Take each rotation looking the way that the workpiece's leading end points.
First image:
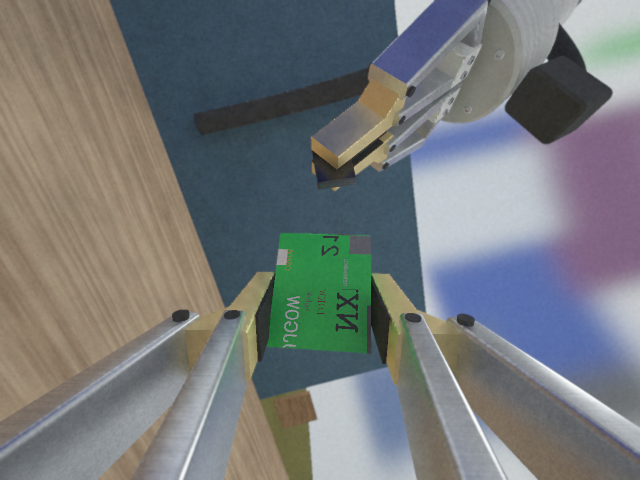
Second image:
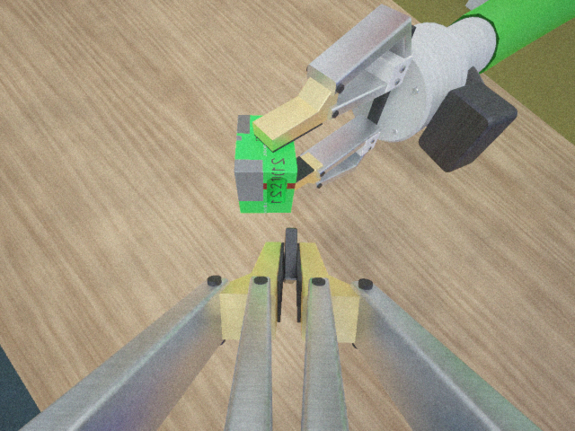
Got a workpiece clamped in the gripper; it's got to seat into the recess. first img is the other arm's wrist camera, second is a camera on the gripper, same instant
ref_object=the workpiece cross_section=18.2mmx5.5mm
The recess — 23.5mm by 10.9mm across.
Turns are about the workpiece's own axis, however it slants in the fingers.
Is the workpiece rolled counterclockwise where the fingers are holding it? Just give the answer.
No
